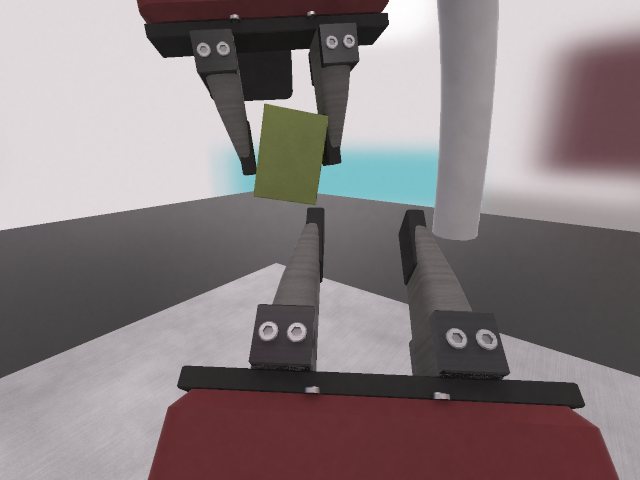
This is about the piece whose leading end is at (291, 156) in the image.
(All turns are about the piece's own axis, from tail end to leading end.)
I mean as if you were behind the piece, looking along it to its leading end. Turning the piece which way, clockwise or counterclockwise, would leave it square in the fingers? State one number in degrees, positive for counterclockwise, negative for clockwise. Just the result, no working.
-16
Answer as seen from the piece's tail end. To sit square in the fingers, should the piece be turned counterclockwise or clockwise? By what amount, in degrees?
16 deg clockwise
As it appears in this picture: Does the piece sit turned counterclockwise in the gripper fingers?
no
